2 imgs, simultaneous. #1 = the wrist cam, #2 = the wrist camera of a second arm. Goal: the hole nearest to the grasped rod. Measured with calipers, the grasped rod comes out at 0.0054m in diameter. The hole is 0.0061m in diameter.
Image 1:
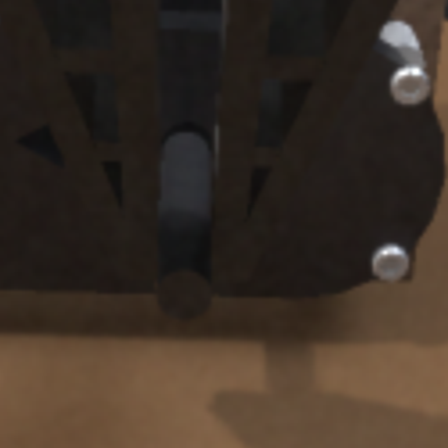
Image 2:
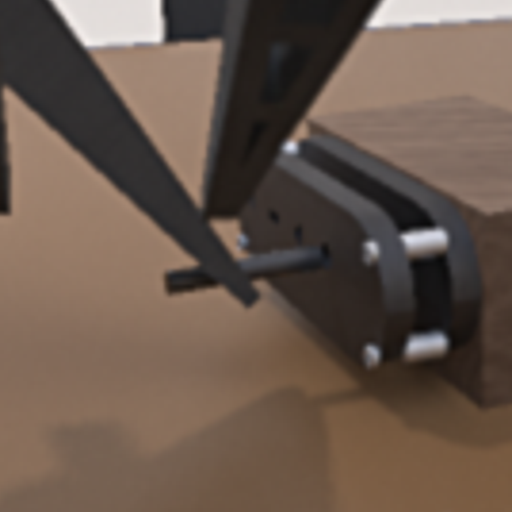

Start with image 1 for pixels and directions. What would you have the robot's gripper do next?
It's lined up and straight, so guide it straight in.
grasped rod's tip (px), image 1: [185, 153]
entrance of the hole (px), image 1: [187, 146]
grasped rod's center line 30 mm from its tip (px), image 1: [184, 272]
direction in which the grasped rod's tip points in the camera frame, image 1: [-0.02, -0.53, 0.85]
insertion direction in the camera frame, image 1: [-0.02, -0.53, 0.85]
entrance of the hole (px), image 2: [326, 256]
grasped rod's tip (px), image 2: [318, 257]
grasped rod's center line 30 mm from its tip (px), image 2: [188, 279]
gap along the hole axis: 2 mm
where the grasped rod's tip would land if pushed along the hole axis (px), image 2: [325, 256]
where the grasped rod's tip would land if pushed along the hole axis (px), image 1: [185, 148]
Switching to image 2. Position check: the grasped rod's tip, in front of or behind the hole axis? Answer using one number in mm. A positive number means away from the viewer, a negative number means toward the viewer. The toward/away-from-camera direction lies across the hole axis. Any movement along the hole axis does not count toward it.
0
